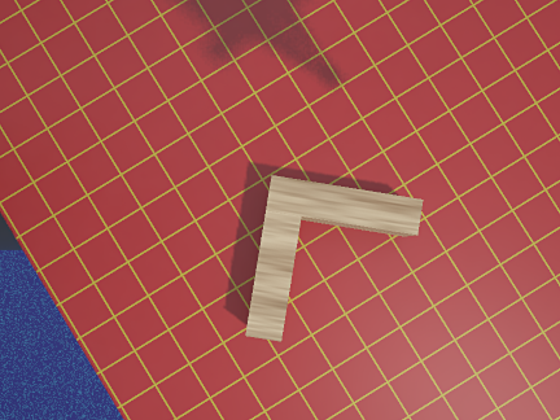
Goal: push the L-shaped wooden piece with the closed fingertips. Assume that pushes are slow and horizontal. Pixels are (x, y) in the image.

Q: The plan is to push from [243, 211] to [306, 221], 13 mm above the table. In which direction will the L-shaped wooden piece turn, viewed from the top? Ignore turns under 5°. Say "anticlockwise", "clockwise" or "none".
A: clockwise
